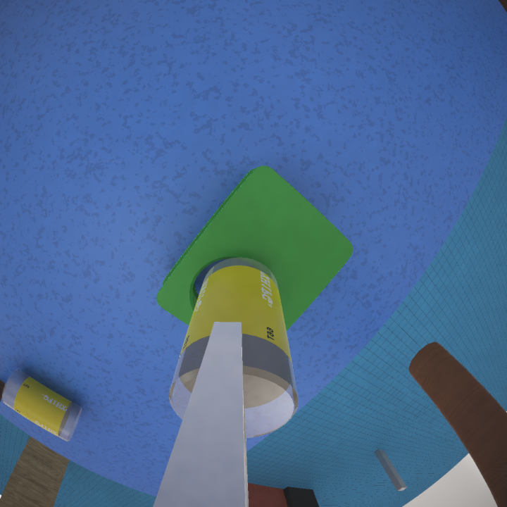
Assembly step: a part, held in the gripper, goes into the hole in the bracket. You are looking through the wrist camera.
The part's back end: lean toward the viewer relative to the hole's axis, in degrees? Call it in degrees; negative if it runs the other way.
-6
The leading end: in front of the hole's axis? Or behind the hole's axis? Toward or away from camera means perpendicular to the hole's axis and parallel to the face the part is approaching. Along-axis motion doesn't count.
in front
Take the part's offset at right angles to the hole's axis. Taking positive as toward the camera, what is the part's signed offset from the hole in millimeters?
+4 mm
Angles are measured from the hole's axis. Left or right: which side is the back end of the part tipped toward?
Left
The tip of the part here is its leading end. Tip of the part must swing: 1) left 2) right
1
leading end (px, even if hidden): (240, 291)
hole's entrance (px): (230, 296)
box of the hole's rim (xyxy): [192, 259, 267, 328]
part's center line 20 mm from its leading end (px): (239, 307)
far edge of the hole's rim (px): (237, 327)
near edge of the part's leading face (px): (233, 259)
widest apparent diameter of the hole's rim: 75 px
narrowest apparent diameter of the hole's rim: 69 px
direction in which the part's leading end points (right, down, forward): [-0.01, -0.38, 0.93]
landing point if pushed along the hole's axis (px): (239, 288)
